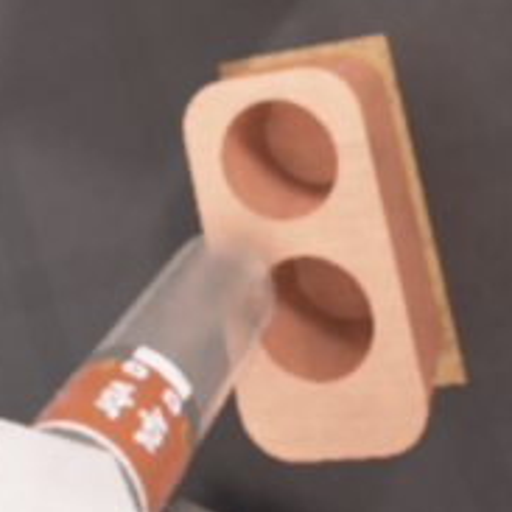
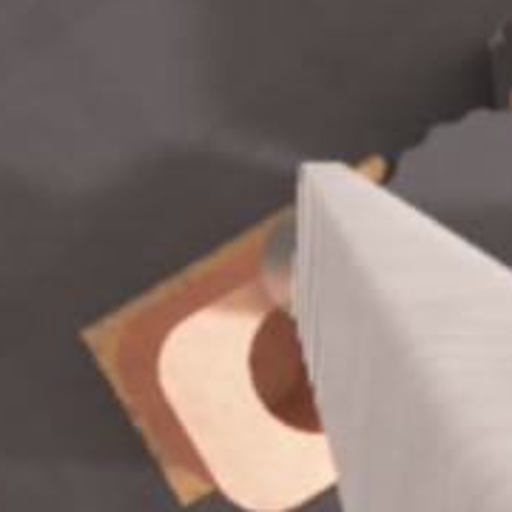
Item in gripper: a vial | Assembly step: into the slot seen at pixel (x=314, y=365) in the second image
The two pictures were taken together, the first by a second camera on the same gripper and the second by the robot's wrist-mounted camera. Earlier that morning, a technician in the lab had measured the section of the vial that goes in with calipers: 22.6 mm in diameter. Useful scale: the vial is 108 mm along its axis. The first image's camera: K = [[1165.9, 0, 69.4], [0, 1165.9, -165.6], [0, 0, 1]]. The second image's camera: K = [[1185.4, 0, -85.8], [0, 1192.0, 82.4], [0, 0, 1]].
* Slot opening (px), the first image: [312, 318]
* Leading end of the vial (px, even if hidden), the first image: [223, 285]
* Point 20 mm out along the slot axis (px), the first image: [294, 346]
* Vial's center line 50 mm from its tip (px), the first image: [142, 401]
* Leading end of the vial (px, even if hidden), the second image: [321, 265]
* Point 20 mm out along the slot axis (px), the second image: [353, 372]
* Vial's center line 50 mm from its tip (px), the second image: [383, 260]
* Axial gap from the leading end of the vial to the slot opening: 6.0 mm
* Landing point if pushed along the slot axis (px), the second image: [311, 266]
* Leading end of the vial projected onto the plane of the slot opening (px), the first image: [229, 279]
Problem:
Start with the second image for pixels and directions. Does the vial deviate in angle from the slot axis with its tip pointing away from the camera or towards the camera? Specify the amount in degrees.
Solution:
Away, 9 degrees
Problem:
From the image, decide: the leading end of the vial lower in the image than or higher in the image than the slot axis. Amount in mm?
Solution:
Higher, 18.6 mm
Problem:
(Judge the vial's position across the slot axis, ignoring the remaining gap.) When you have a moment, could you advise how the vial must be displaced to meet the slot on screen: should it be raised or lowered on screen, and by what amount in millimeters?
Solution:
Lowered, 18.6 mm
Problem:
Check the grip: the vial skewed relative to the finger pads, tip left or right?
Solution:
Right
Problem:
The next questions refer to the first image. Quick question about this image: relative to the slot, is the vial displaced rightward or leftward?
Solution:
It's displaced leftward.
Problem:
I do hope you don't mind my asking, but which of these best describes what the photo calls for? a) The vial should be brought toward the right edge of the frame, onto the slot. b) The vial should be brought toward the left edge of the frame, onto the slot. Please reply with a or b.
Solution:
a
